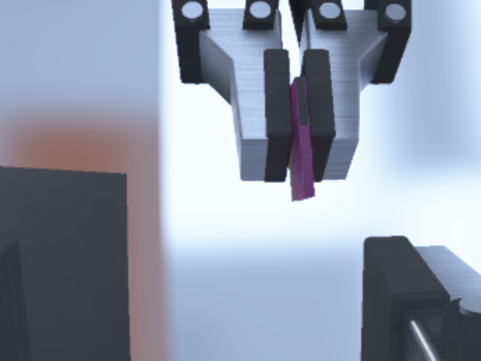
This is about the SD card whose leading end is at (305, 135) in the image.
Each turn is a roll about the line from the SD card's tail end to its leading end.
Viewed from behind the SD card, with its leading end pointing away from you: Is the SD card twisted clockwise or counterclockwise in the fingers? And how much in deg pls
4° clockwise
